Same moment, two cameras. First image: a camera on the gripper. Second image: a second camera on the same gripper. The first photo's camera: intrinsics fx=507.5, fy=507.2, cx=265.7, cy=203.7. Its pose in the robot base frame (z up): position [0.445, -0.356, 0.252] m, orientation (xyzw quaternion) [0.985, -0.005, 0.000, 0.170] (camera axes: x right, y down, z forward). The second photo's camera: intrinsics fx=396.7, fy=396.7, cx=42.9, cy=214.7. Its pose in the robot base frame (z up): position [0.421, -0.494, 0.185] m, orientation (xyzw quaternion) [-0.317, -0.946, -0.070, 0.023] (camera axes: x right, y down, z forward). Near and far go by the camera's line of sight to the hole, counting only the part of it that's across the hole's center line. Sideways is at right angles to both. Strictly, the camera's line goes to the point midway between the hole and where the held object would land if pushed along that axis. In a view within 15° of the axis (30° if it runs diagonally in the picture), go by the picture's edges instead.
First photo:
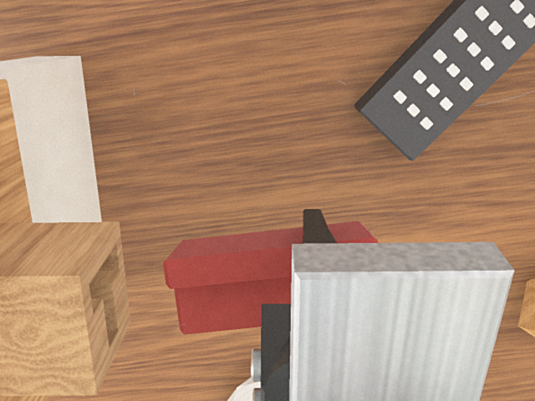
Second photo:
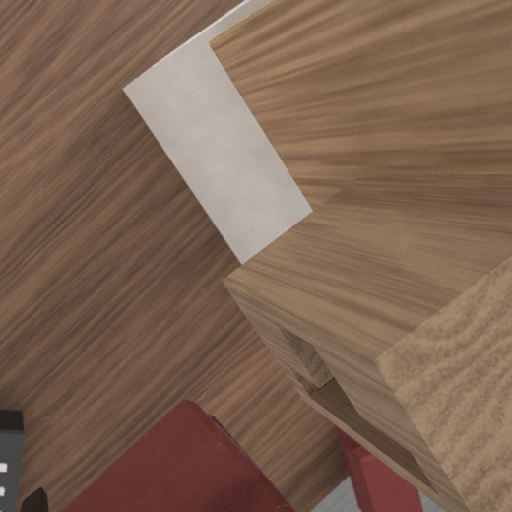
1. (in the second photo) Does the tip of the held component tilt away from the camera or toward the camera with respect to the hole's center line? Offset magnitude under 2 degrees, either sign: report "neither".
toward
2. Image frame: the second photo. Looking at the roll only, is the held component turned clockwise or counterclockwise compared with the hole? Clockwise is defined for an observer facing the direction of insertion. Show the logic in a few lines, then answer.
Across its tip, its midline runs from x=200, y=402 to x=283, y=500
Matched to the hole, that would run from x=206, y=409 to x=276, y=493
So it's rolled about 11° clockwise
=> clockwise
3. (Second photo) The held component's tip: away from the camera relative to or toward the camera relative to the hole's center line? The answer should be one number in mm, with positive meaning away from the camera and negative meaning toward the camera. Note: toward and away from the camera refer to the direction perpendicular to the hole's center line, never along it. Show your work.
The second photo: tip at x=236, y=444, hole at x=328, y=386
The first photo: tip at x=176, y=290, hole at x=108, y=302
Let g be the gap along the axis, d the offset away from the second photo's camera, and s the offset downward in the second photo
s ≈ -1.3 mm
In the second photo it looks 19.2 mm out along the axis: 0.97 g + 0.24 d = 19.2
In the first photo it looks -3.3 mm across the axis (down is positive): -0.97 d - 0.24 s = -3.3
Solving: g = 18.9 mm, d = 3.7 mm
=> 3.7
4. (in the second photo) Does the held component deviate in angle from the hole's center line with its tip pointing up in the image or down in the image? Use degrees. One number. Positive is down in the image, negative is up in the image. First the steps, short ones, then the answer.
Tip at x=236, y=444
10 mm back along its center line: x=196, y=481
If it were straight, that would be at x=192, y=477
The difference has a component of 5.0 px down in the image
At about 6.85 px/mm, that's 5.0 / 6.85 = 0.7 mm
Its back end leans asin(0.7 / 10) = 4° that way, so its tip points up in the image
=> -4
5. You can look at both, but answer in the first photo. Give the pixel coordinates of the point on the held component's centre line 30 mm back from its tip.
x=279, y=279
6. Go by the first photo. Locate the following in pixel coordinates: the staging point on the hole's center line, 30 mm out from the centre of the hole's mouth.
x=214, y=301
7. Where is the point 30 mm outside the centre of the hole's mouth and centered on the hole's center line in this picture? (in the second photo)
x=191, y=490
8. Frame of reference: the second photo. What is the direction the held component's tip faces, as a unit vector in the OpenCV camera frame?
[0.73, -0.68, -0.02]
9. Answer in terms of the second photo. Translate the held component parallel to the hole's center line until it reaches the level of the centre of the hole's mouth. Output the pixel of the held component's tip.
x=318, y=382
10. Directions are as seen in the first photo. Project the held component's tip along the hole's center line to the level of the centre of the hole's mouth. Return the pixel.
x=111, y=290
